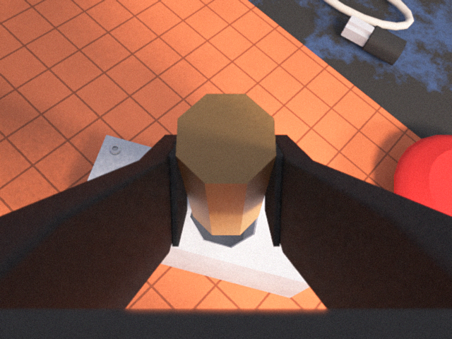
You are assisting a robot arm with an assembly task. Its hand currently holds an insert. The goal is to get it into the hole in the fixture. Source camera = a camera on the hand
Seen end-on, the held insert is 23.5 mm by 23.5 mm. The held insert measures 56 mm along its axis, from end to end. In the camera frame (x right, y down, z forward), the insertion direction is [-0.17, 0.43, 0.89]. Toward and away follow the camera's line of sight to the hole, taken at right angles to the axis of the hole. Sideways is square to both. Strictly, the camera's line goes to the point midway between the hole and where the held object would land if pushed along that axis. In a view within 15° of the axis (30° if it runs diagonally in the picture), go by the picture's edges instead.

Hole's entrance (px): [224, 212]
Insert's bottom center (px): [225, 202]
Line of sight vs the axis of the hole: 22°
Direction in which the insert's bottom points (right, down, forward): [0.00, 0.35, 0.94]
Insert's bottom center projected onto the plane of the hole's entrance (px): [221, 212]
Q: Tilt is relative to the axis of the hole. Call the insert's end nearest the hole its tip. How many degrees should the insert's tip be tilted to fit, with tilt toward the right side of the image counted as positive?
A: -7°
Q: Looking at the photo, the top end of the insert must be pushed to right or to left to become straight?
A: right
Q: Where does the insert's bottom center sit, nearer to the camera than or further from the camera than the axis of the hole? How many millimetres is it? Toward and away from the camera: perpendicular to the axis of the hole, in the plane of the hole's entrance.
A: Nearer, 0.7 mm
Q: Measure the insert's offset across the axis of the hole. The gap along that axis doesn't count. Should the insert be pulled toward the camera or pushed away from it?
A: pushed
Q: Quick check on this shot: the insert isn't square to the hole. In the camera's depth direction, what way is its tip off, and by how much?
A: Away from the camera, 9°
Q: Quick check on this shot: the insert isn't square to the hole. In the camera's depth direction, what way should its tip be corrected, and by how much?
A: Toward the camera, 9°
